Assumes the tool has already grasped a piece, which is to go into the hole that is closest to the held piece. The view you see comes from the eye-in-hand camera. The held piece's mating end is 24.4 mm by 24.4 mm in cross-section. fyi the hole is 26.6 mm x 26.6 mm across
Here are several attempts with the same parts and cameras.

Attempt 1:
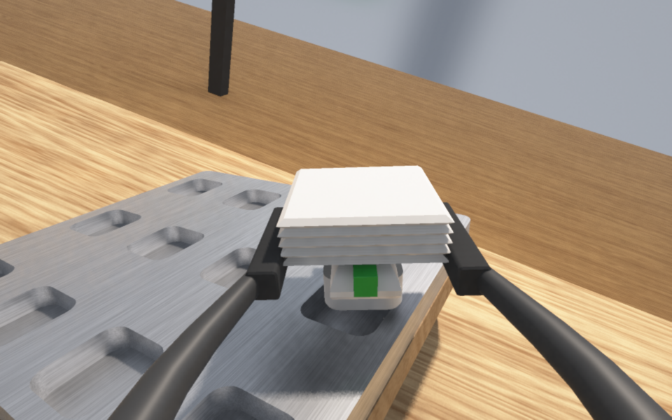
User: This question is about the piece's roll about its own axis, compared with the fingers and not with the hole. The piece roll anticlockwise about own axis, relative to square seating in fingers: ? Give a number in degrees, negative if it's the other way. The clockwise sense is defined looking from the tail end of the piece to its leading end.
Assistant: 0
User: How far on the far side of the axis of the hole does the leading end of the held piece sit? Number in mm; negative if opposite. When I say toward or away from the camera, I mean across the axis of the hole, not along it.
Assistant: 3.6
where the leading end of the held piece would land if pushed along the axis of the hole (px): (362, 295)
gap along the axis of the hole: 3.1 mm

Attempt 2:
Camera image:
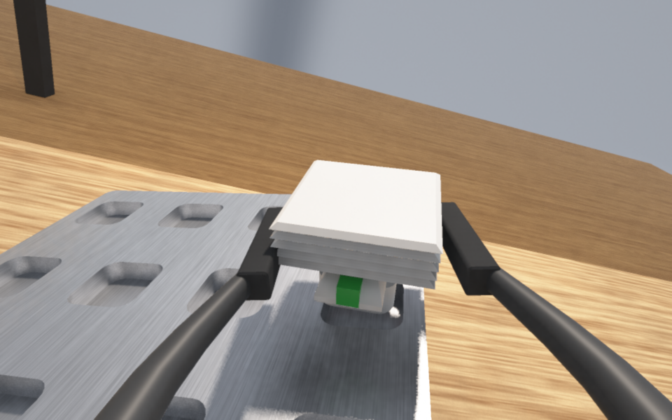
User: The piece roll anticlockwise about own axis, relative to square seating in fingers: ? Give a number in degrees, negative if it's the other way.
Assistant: -12
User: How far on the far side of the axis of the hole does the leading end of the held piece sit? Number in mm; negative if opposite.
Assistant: 3.3
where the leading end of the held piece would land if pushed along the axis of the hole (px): (359, 293)
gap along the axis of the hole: 3.5 mm

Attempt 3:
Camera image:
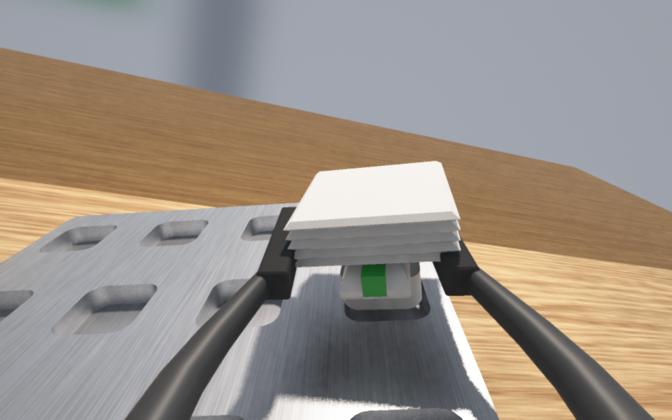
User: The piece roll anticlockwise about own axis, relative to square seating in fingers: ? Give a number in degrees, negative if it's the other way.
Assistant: -7
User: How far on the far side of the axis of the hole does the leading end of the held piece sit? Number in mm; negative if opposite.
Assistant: 2.4
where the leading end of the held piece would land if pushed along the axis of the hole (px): (383, 289)
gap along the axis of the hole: 1.0 mm

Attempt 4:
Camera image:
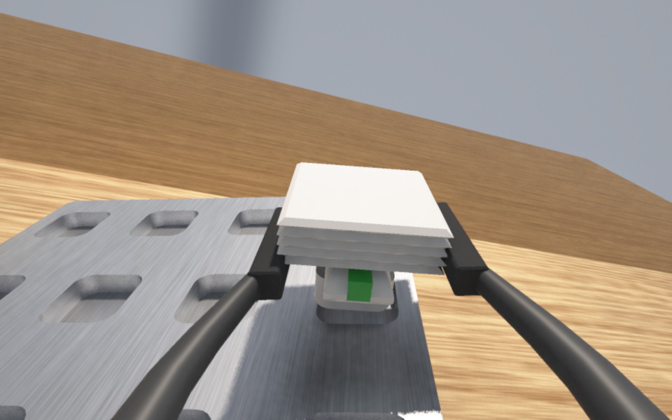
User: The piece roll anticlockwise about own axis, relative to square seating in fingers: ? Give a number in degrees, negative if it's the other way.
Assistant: 0
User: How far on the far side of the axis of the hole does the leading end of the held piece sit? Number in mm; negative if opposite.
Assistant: 0.4
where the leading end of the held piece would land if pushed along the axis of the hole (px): (351, 295)
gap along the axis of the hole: 3.7 mm
